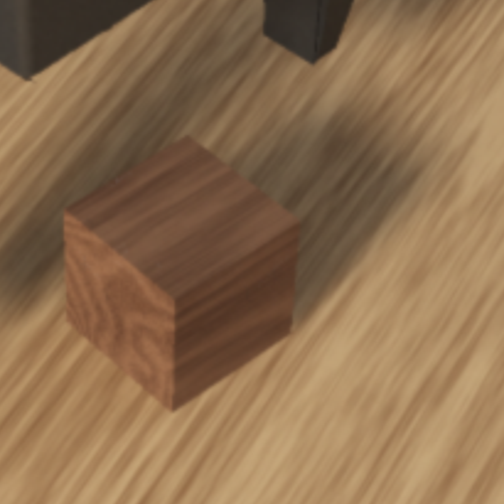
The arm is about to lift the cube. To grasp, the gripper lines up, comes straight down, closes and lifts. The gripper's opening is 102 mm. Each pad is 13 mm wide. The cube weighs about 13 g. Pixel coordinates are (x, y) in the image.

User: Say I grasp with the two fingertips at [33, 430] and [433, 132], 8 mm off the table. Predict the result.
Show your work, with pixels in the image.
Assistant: Way in: clear.
The fingers overlap it by 20 mm from their tips.
Width at the pads: 28 mm
Once gripped, the pads press on it head-on.
Weight: about 13 g
Center of mass: [180, 272], 4 mm horizontally from the middle of where it's gripped
The pads can hold that.
Answer: It's held firmly, and lifts cleanly.
